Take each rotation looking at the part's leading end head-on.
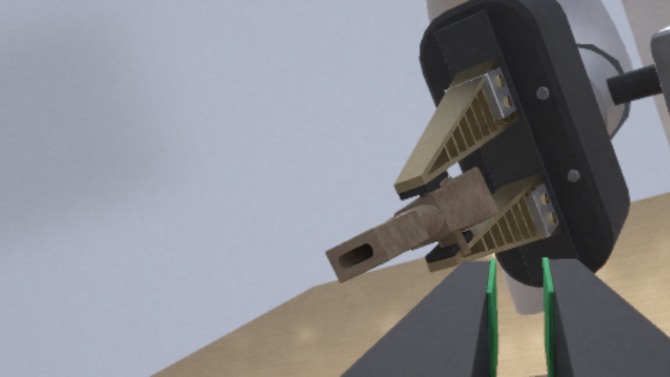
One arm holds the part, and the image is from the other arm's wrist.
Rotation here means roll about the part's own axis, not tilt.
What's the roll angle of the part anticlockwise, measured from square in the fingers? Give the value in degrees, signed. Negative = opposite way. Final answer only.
+7
